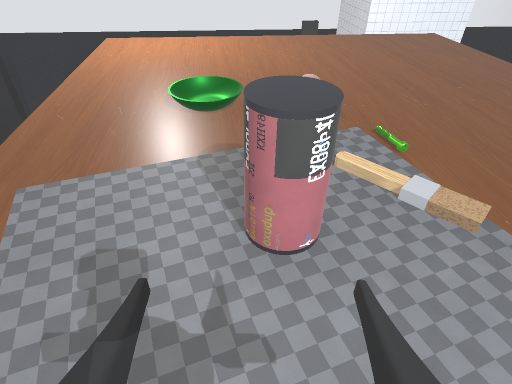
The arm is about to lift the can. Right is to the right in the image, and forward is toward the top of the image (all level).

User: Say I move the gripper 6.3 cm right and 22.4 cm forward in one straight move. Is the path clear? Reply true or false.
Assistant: false

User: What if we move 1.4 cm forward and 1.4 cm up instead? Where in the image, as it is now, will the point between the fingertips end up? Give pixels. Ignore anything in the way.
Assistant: [253, 215]

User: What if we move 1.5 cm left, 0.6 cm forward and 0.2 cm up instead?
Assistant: [203, 262]
